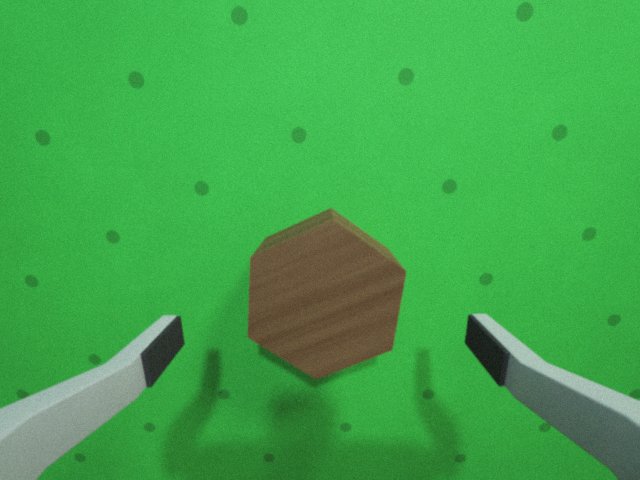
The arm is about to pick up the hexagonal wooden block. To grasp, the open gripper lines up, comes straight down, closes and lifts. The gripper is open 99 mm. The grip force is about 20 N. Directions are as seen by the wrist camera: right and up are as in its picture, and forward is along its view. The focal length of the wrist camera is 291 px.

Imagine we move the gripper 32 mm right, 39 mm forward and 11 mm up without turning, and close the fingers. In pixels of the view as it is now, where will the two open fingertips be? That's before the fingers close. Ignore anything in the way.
(286, 283) and (491, 281)

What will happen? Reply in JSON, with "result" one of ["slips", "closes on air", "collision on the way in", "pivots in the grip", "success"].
{"result": "collision on the way in"}
